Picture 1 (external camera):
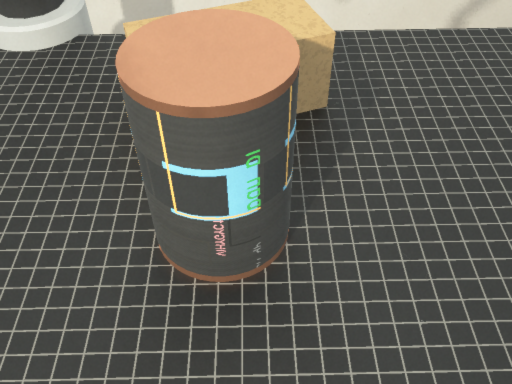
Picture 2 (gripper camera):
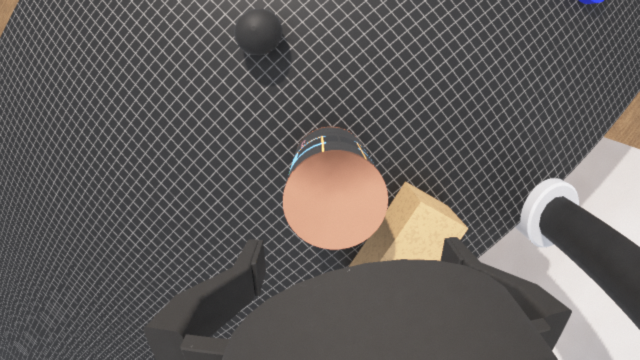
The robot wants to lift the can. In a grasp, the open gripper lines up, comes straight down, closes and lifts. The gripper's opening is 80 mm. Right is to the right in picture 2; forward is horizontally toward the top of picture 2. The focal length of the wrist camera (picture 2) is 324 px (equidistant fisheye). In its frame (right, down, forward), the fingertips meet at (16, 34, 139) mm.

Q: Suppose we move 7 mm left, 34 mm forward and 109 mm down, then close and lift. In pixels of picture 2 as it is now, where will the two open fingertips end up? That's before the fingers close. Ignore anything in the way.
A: (276, 134) and (386, 135)

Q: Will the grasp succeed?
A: No.
